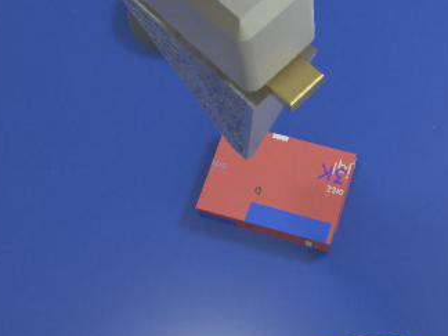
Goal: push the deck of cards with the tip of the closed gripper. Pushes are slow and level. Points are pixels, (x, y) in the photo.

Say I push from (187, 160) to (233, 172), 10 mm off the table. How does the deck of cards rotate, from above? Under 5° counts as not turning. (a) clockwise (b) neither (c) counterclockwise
b
